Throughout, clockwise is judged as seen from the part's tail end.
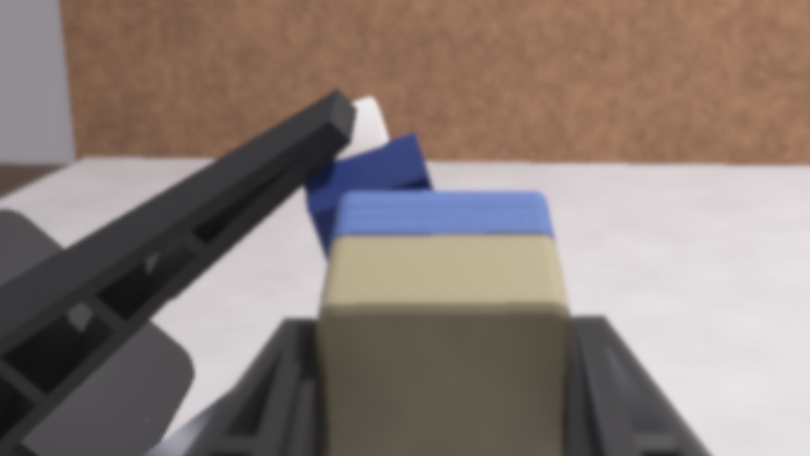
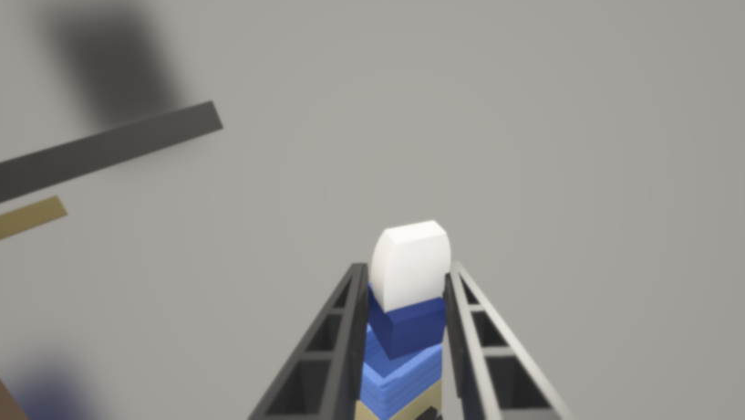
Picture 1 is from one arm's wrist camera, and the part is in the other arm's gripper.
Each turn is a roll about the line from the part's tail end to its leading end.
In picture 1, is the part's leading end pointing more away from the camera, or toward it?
Toward
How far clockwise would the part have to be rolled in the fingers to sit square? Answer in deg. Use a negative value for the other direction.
26
